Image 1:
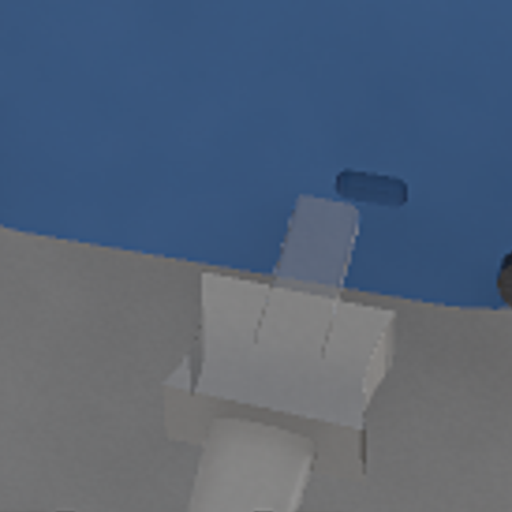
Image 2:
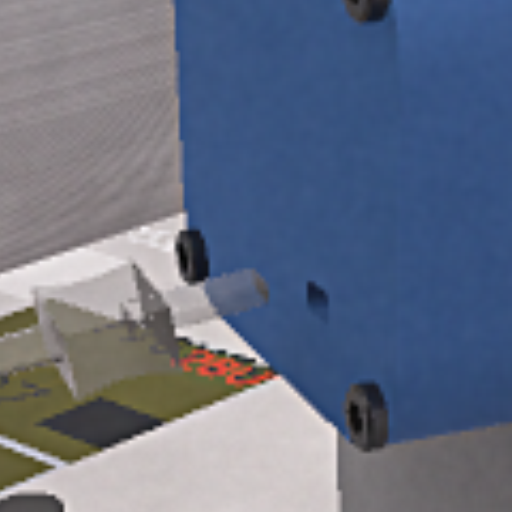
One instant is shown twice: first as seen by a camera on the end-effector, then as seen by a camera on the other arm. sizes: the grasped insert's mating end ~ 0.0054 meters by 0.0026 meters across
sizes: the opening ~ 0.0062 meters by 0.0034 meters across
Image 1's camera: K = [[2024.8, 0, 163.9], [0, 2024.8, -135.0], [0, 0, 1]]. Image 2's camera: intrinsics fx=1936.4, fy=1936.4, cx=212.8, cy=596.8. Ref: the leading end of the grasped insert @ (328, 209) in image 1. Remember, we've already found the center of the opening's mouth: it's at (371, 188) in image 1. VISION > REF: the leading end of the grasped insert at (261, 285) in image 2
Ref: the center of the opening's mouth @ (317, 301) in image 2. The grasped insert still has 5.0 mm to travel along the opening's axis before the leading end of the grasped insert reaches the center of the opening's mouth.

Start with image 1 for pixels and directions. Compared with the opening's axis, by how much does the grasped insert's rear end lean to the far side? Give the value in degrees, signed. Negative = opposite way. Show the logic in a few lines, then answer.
Leading end at (328, 209)
20 mm back along its center line: (270, 412)
If it were straight, that would be at (282, 392)
The difference has a component of 24.9 px to the far side
At about 8.93 px/mm, that's 24.9 / 8.93 = 2.8 mm
Its rear end leans asin(2.8 / 20) = 8° that way, so its leading end points to the near side
Answer: +8
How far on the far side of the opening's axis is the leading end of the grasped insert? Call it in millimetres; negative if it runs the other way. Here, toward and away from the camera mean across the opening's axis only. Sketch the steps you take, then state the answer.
Image 1: leading end at (328, 209), opening at (371, 188)
Image 2: leading end at (261, 285), opening at (317, 301)
Let g be the gap along the axis, d the offset away from image 1's camera, and s the offset to the right in image 1
s ≈ -3.1 mm
In image 1 it looks 2.5 mm out along the axis: 0.68 g + 0.73 d + 0.01 s = 2.5
In image 2 it looks -2.5 mm across the axis (down is positive): 0.88 d + 0.47 s = -2.5
Solving: g = 5.0 mm, d = -1.2 mm
Answer: -1.2
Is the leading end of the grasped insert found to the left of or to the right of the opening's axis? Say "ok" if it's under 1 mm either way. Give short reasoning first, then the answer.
Leading end at (328, 209), opening at (371, 188)
Gap along the axis ≈ 5.0 mm
Pushed straight in, it lands at (338, 169)
Its miss has a component of 36.8 px left
Scale that way ≈ 11.92 px/mm
Offset = 36.8 / 11.92 = 3.1 mm
Answer: left
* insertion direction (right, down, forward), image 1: [0.24, -0.54, 0.81]
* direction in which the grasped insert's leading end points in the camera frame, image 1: [0.28, -0.64, 0.71]
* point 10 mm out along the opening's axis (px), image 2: (224, 316)
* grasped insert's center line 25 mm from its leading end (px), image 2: (24, 350)
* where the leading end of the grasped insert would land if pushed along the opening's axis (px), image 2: (307, 278)
